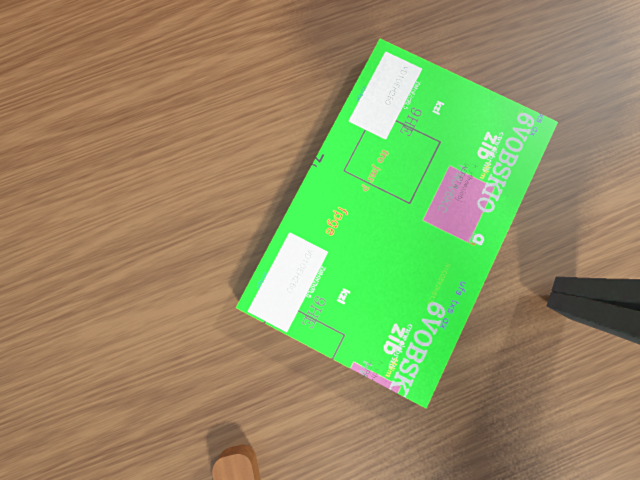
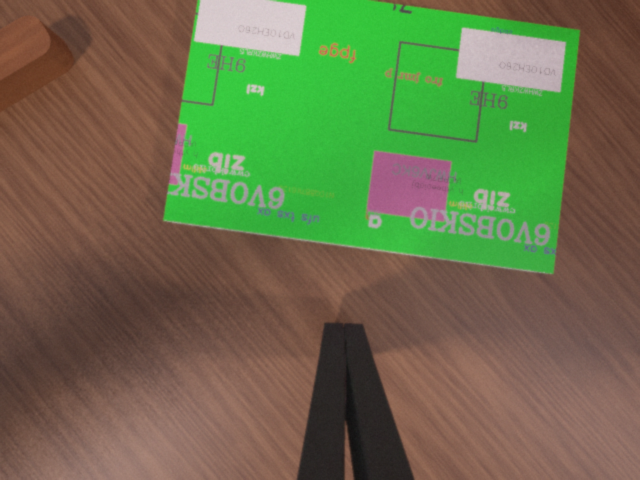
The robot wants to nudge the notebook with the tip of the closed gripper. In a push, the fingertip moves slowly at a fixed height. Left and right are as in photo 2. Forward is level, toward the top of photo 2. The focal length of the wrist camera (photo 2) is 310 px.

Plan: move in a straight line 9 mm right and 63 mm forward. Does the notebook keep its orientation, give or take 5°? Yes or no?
Yes

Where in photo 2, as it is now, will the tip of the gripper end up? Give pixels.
(364, 189)

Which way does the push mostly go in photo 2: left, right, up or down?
up
